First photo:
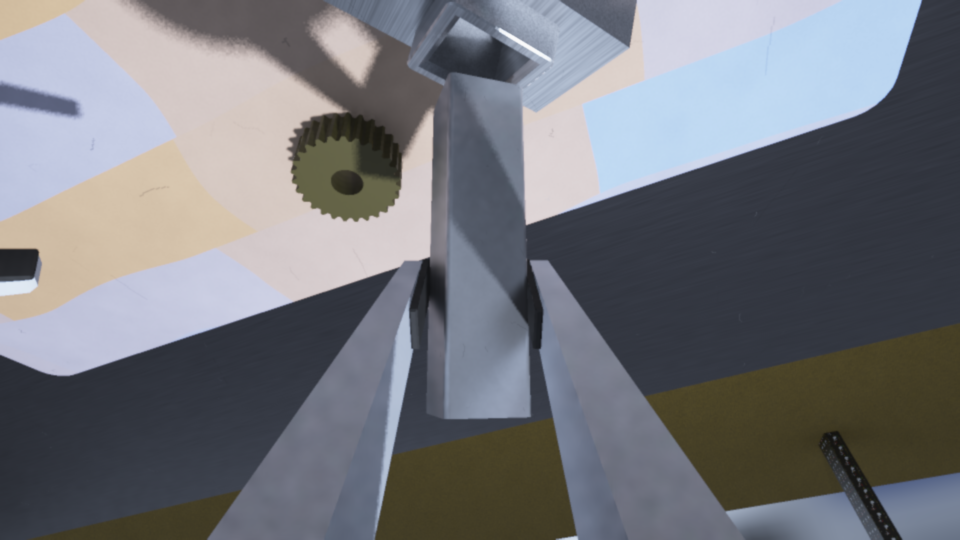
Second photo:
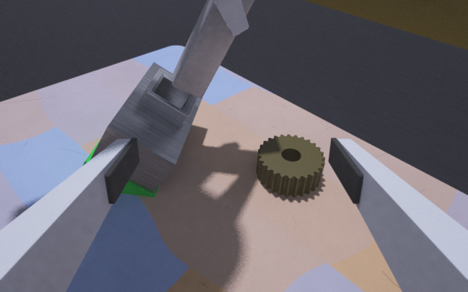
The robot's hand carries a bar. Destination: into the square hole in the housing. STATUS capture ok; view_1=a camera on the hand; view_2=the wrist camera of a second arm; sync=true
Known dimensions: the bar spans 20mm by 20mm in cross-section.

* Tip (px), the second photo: (187, 85)
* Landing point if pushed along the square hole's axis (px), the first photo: (480, 80)
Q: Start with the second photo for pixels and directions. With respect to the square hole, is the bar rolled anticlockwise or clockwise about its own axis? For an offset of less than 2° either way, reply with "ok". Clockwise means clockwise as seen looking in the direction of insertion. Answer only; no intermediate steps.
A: Anticlockwise
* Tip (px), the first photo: (475, 100)
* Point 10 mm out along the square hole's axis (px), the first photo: (468, 98)
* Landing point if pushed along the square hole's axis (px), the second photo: (182, 92)
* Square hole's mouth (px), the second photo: (174, 91)
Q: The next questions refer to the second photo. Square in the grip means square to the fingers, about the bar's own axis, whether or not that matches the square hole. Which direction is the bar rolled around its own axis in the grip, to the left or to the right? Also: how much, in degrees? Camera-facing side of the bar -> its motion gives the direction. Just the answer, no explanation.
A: Left, 17°
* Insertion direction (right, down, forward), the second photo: [-0.54, 0.59, 0.60]
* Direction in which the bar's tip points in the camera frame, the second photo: [-0.48, 0.74, 0.47]
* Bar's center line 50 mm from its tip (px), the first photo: (475, 279)
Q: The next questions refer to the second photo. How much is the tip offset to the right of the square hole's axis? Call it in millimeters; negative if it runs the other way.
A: 4.6
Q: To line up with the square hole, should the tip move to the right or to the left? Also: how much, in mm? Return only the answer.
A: Left, 4.6 mm
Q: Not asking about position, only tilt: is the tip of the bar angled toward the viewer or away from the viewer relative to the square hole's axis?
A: Toward
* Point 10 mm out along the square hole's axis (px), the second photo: (181, 80)
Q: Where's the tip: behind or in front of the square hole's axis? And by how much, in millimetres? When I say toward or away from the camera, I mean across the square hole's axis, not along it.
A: Behind, 4.3 mm
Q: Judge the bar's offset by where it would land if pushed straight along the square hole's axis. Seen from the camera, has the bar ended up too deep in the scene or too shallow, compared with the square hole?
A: Too deep
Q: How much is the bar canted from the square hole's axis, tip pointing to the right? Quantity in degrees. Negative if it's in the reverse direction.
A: 6
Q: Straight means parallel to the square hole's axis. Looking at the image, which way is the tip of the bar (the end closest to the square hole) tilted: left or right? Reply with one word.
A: right
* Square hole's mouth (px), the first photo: (476, 65)
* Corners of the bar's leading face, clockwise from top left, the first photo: (449, 71), (524, 86), (497, 125), (432, 114)
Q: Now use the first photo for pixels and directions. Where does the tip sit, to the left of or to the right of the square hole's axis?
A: Right
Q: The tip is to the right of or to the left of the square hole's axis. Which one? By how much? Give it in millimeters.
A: Right, 2.1 mm
